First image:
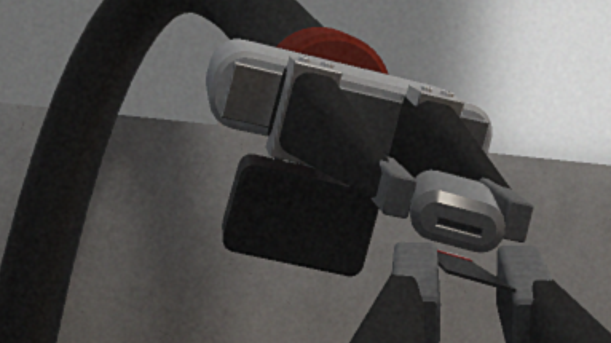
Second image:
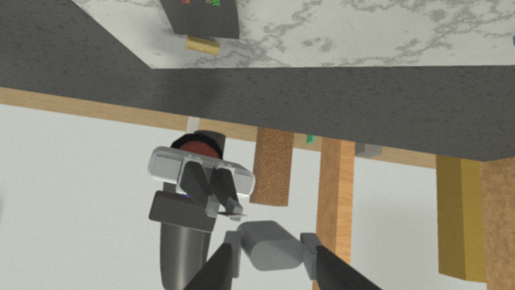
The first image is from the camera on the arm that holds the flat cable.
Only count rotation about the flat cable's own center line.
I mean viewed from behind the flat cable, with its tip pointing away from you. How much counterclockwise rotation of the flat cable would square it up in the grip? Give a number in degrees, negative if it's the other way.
+14

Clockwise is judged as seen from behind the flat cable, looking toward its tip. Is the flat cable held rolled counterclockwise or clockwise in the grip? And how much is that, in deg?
clockwise, 14 degrees
